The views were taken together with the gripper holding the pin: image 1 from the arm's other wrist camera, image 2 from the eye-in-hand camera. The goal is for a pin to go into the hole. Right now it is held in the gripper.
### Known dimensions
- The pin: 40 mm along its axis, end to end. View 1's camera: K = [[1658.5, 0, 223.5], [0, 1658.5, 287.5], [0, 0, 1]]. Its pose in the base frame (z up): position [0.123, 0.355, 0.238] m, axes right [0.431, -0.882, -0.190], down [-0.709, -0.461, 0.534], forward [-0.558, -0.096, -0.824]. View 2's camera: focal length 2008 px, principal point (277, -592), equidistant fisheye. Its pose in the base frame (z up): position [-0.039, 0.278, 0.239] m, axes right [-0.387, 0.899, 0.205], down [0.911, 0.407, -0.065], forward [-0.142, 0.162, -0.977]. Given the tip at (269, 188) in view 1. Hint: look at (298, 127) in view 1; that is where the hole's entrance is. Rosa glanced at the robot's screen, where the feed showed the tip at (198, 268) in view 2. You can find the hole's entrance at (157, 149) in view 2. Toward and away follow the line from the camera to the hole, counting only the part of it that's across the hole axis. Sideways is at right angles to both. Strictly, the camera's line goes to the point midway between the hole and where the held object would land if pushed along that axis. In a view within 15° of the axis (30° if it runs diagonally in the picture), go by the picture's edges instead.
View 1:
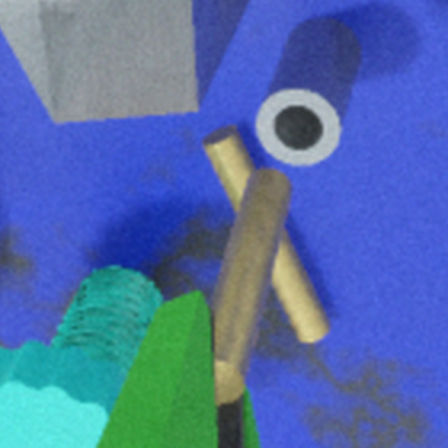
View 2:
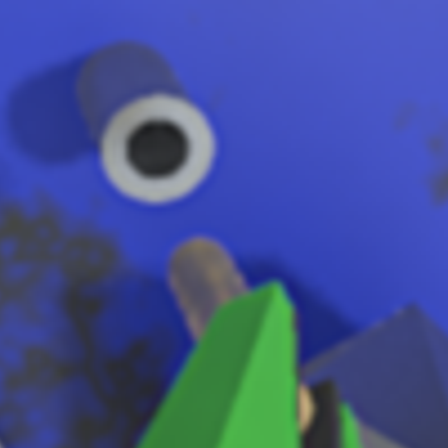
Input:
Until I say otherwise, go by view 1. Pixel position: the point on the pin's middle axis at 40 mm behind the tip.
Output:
(216, 381)

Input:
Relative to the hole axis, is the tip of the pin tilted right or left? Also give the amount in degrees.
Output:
Left, 2.1 degrees

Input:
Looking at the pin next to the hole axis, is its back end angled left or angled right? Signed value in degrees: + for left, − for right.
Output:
-2.1

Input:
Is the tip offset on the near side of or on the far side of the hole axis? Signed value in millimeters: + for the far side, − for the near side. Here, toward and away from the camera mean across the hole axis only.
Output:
-4

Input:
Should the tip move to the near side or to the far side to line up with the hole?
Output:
Far side

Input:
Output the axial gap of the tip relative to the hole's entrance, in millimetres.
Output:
26 mm

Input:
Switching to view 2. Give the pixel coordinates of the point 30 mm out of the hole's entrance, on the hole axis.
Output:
(204, 238)

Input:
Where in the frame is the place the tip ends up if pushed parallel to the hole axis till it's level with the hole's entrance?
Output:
(158, 187)

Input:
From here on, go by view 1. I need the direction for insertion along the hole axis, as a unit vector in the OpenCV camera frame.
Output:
[0.19, -0.53, 0.82]

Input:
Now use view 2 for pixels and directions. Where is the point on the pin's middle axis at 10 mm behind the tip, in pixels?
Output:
(214, 298)

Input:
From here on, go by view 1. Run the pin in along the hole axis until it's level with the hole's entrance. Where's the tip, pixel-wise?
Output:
(299, 99)

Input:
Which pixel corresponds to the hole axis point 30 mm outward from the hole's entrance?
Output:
(262, 232)

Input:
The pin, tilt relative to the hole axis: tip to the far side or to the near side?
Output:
Near side

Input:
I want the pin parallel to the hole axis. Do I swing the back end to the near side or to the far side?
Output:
Near side
